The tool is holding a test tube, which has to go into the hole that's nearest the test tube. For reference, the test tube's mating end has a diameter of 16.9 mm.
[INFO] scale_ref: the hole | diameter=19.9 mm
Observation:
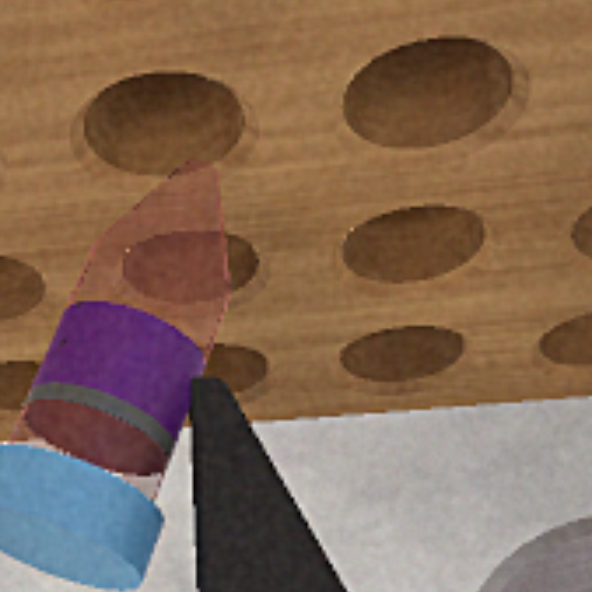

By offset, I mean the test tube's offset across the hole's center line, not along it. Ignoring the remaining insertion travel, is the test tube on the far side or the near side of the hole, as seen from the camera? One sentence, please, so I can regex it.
It is on the near side.
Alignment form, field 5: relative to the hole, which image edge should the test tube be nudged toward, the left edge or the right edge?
Left edge
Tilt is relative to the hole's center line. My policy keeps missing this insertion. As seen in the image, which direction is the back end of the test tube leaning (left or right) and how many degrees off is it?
Left, 20.8 degrees
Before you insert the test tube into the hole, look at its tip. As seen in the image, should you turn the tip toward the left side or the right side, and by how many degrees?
The left side, 20.8 degrees
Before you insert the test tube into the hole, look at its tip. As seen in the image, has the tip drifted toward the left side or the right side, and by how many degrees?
The right side, 20.8 degrees
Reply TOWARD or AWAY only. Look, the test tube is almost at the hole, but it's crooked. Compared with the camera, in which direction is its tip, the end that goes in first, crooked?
TOWARD
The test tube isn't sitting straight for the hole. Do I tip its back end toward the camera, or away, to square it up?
Toward
